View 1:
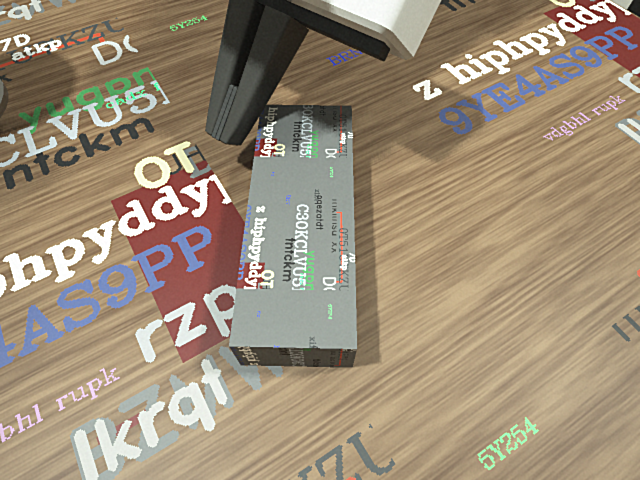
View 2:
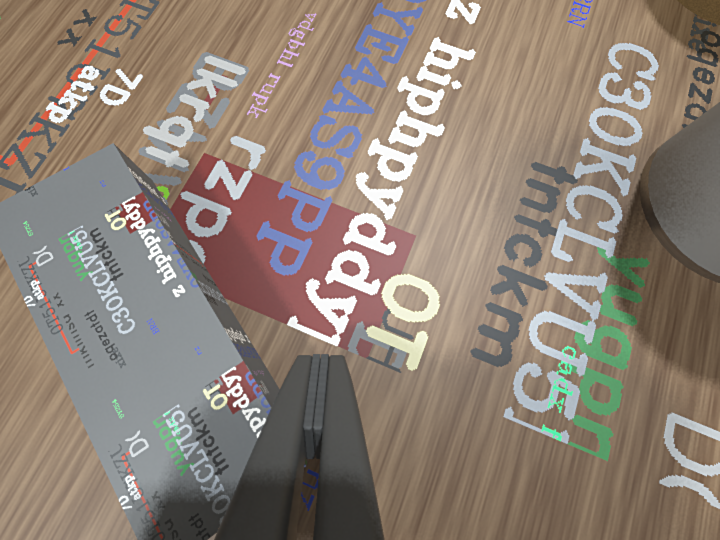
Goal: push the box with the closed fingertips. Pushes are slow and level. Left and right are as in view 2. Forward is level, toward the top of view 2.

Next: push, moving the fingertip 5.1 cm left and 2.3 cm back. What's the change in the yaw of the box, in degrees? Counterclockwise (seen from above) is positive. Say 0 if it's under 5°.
-35

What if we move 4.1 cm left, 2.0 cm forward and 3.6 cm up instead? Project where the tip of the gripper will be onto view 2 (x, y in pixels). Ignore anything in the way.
(141, 282)
